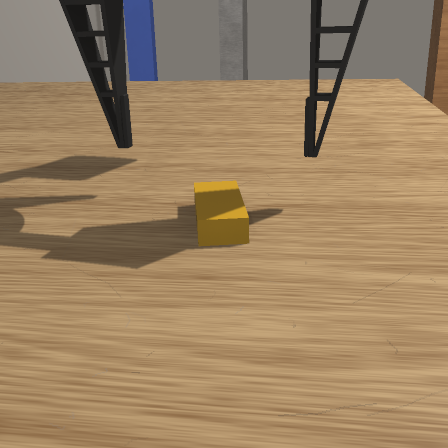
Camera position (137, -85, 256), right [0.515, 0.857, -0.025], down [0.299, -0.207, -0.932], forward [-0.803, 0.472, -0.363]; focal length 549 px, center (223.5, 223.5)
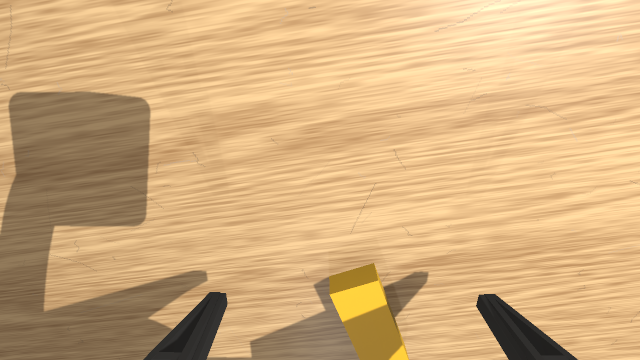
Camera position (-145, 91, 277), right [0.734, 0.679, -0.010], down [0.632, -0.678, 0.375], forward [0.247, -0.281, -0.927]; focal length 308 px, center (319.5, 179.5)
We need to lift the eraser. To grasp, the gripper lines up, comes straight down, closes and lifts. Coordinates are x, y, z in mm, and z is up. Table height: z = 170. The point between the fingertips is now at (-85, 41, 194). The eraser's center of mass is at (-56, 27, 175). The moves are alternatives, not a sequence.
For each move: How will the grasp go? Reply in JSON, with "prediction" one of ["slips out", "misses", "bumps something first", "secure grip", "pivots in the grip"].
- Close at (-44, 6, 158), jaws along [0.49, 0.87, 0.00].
{"prediction": "bumps something first"}
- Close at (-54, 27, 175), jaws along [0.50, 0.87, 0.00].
{"prediction": "secure grip"}
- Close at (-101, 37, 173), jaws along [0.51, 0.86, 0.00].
{"prediction": "misses"}
